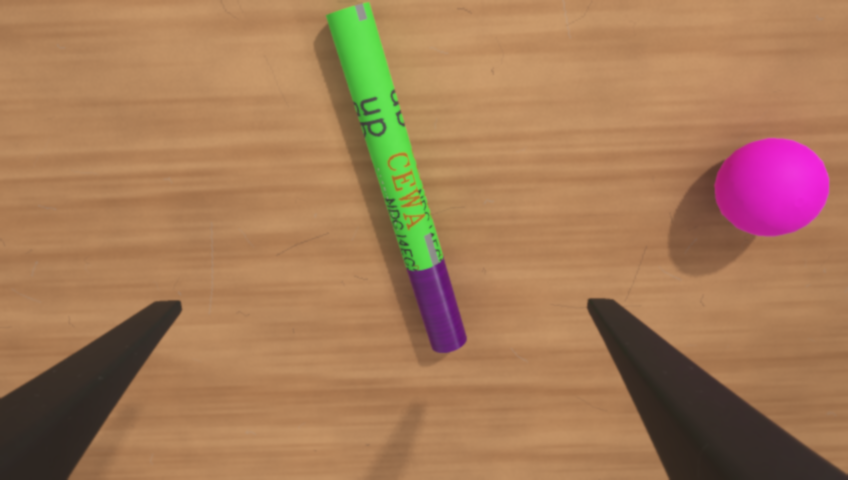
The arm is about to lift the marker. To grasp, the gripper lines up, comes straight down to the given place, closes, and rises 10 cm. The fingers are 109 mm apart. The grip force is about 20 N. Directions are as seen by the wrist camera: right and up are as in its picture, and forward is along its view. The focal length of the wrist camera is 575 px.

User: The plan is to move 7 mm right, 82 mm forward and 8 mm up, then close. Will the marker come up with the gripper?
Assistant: Yes

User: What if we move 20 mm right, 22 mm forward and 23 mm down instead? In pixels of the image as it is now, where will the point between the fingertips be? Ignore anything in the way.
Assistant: [453, 372]

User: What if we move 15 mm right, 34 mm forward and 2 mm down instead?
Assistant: [436, 300]
